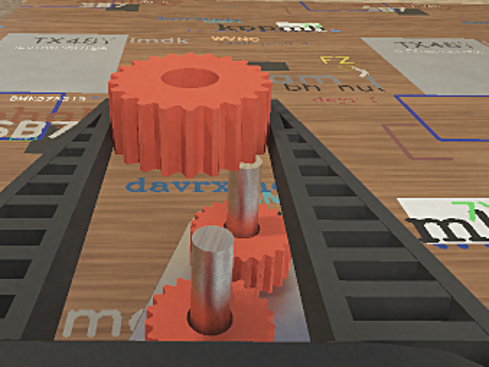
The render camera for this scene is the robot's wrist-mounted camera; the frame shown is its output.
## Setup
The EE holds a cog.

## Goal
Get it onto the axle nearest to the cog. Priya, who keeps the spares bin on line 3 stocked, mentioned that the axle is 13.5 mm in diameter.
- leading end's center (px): (190, 137)
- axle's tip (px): (212, 238)
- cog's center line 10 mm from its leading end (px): (190, 105)
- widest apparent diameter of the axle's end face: 42 px
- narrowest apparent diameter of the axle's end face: 26 px
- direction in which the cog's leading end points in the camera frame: [0.00, 0.93, 0.38]
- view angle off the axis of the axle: 53°
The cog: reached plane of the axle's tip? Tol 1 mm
no
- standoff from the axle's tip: 0.0370 m
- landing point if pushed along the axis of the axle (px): (188, 244)
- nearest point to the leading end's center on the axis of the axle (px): (216, 133)
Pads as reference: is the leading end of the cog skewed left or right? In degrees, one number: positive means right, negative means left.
0
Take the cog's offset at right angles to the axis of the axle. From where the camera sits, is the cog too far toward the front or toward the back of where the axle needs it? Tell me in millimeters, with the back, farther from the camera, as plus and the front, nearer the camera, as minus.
-3.7 mm
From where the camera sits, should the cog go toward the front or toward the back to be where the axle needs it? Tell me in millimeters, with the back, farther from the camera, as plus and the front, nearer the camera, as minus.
+3.7 mm
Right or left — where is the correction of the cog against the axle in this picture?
Right
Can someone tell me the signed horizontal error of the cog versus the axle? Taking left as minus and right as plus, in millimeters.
-7.6 mm
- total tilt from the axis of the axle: 1°
